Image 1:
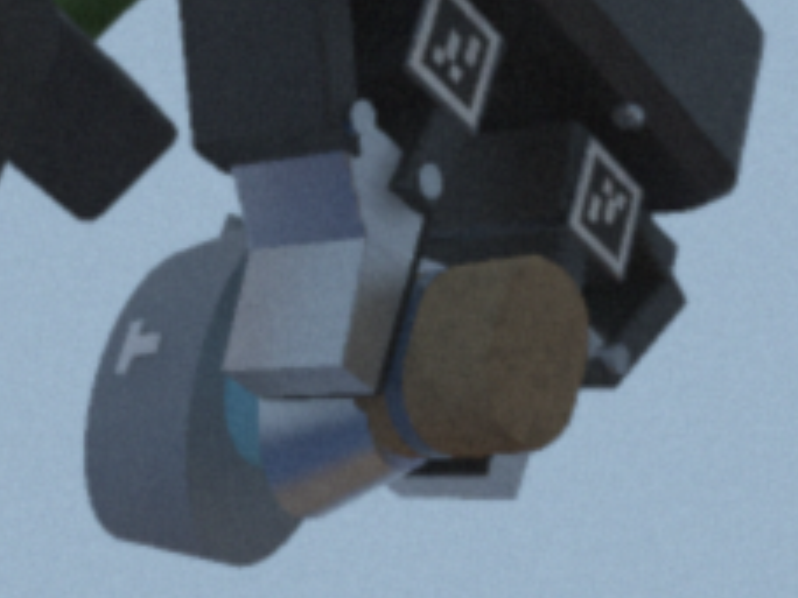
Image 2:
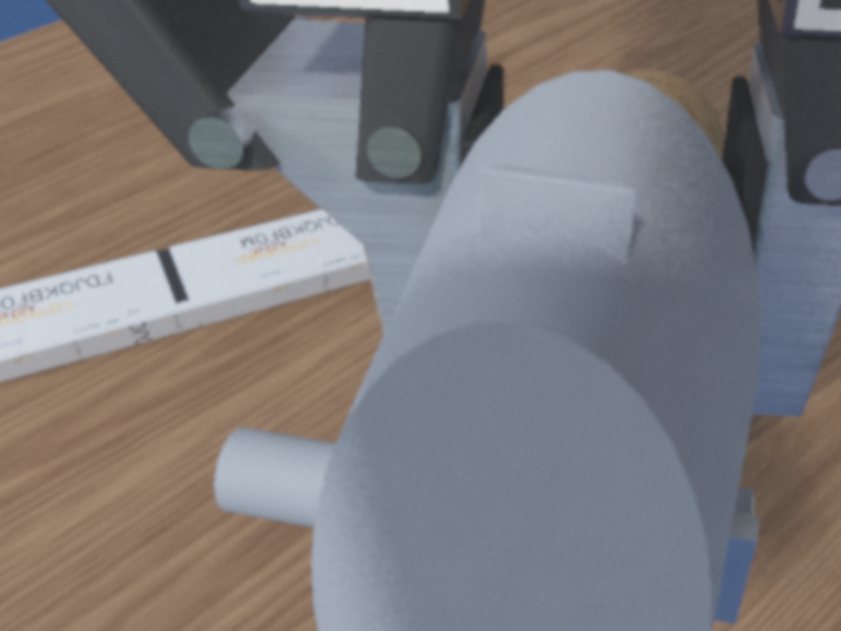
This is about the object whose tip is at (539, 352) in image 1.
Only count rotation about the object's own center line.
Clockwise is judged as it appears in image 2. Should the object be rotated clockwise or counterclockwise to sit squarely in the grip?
counterclockwise

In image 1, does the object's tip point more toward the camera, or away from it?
toward

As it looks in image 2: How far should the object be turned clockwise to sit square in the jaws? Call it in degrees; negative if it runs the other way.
-3

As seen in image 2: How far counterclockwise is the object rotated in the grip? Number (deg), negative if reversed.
-3
